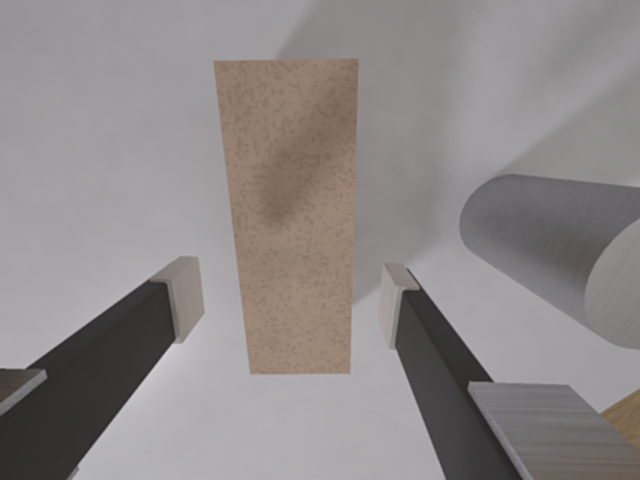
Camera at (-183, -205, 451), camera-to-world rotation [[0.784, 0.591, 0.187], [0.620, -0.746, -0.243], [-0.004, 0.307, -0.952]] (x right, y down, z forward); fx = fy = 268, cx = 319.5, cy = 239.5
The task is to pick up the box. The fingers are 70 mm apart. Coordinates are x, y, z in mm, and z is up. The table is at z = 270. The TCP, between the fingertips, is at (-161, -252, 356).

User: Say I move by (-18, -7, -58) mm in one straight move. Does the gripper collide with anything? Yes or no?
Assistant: Yes
